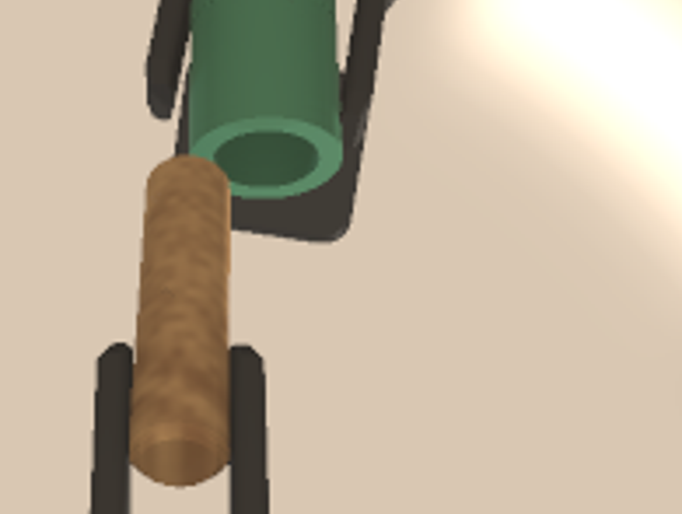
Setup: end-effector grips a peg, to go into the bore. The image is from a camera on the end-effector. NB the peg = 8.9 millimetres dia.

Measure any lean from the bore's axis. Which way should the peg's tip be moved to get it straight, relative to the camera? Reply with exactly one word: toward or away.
toward
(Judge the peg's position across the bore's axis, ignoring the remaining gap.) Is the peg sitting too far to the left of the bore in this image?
Yes
